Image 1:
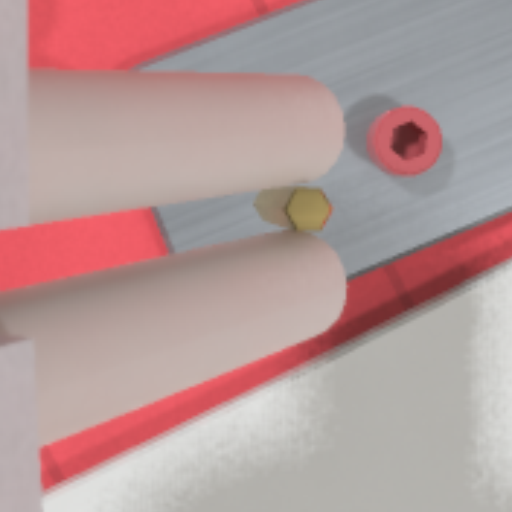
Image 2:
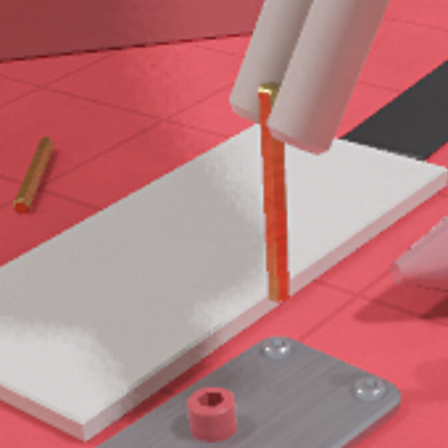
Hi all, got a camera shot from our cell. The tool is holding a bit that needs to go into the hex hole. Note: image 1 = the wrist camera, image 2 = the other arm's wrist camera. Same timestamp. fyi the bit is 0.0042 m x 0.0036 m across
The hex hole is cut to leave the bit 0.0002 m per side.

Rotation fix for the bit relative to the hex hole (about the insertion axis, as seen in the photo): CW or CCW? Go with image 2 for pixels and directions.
CCW

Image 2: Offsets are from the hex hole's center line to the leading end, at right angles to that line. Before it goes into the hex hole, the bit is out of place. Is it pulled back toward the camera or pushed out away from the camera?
Pushed out

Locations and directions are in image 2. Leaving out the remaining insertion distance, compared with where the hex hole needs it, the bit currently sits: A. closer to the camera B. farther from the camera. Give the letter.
B

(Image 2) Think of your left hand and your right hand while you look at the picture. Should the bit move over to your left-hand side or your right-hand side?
It should move over to the left-hand side.

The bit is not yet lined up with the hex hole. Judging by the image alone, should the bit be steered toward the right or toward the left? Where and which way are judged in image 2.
Toward the left
